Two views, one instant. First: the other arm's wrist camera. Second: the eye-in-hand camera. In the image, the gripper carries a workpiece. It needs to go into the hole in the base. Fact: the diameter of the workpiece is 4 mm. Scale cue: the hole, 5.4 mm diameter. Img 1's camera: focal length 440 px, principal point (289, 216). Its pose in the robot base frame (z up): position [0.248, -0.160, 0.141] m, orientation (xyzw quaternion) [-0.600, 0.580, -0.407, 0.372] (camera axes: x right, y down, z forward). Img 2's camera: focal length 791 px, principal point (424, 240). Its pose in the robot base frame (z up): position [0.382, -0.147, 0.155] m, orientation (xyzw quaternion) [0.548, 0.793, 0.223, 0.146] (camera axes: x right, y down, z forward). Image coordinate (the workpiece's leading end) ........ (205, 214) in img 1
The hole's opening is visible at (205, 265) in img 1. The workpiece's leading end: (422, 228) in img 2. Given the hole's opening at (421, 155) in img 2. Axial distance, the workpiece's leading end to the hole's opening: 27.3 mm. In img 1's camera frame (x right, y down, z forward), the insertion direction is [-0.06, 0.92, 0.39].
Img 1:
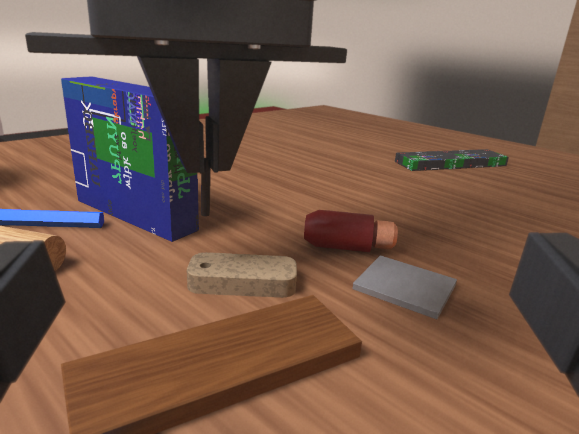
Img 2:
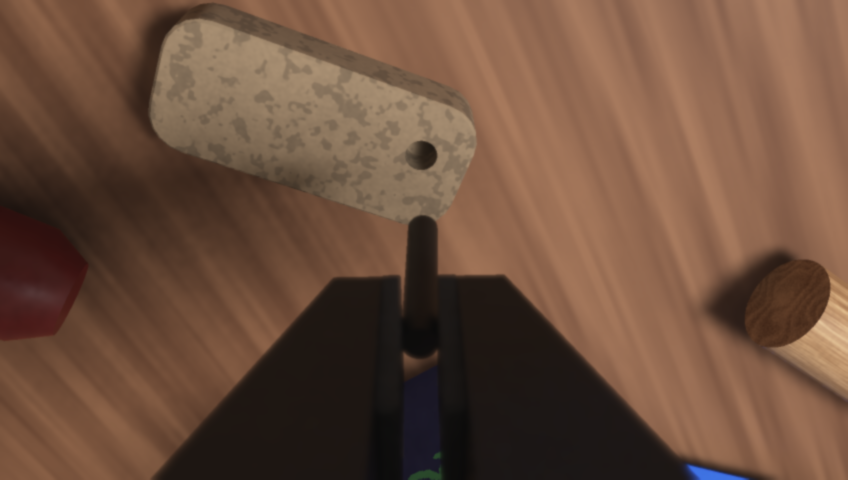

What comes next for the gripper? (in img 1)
Move the workpiece 1.8 mm away from the viewer. Then guide it straight in.

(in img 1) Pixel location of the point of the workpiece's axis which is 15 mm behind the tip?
(205, 183)

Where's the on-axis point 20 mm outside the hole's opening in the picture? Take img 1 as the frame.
(204, 227)

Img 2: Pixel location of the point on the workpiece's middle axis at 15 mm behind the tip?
(421, 287)

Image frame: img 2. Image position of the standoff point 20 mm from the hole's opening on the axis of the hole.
(422, 214)

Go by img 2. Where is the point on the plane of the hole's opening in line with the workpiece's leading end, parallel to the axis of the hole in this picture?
(421, 145)

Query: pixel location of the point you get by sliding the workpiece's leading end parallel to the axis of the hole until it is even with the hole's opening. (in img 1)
(206, 267)

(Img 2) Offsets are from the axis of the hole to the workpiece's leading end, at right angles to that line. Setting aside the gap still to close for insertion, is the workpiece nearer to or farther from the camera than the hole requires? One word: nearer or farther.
nearer
